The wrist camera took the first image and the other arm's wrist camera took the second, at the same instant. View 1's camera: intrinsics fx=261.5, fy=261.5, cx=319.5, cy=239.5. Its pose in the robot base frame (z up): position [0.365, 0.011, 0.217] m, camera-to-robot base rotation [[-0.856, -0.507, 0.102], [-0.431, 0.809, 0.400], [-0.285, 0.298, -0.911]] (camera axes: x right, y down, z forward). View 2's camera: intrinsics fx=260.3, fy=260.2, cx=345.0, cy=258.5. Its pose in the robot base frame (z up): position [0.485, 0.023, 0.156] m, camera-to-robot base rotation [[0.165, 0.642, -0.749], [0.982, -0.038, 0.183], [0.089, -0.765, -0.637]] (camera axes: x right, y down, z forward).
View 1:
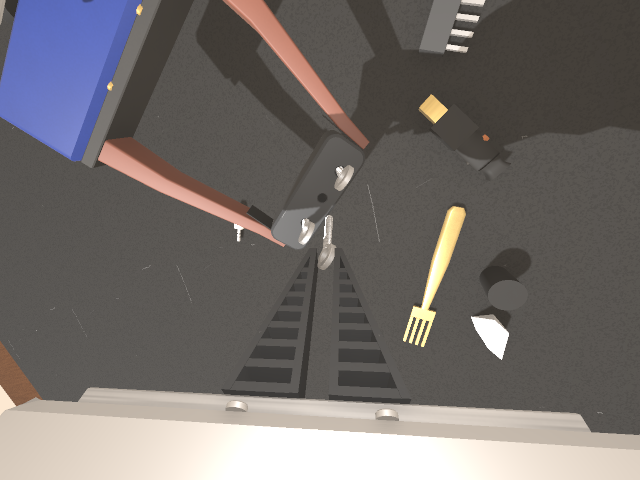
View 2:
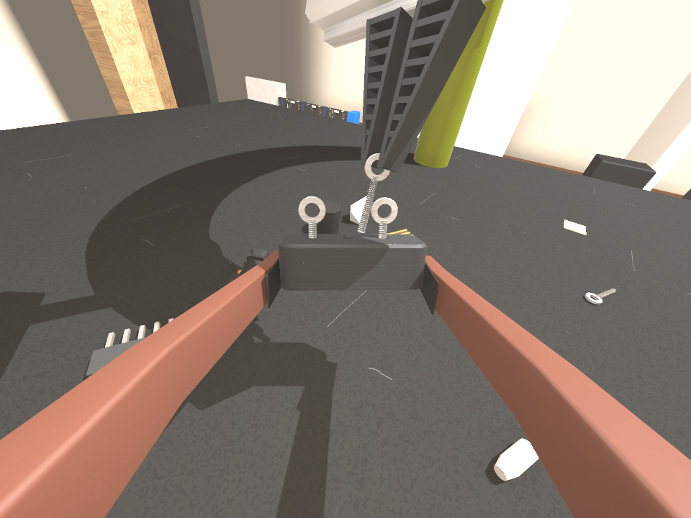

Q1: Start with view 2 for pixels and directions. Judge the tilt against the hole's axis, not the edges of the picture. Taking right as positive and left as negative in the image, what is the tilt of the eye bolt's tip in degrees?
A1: -12°

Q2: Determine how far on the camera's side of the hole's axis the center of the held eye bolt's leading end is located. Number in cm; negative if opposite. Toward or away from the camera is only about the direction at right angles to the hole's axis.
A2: -1.0

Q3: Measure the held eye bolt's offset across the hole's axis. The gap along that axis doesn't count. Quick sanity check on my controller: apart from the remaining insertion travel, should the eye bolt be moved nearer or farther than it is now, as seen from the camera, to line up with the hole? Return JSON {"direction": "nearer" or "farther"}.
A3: {"direction": "nearer"}
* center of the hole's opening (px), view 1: (322, 198)
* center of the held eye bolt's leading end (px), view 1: (329, 217)
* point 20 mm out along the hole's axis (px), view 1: (325, 212)
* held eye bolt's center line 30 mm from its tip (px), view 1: (326, 254)
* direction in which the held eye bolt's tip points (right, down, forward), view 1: [0.07, -0.61, 0.79]
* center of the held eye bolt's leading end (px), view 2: (360, 232)
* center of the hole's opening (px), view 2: (347, 237)
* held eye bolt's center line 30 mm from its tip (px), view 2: (377, 170)
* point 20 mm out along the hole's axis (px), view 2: (348, 192)
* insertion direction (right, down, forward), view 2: [-0.02, 0.95, 0.31]
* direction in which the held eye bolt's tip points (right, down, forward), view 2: [-0.23, 0.93, 0.30]
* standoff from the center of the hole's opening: 0.1 cm
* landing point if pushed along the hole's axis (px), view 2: (360, 233)
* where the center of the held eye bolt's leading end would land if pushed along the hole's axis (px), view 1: (329, 217)

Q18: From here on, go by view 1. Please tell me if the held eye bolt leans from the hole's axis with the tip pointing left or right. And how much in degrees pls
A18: right, 9°

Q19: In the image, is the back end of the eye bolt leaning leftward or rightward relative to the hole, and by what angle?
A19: Leftward, 9°
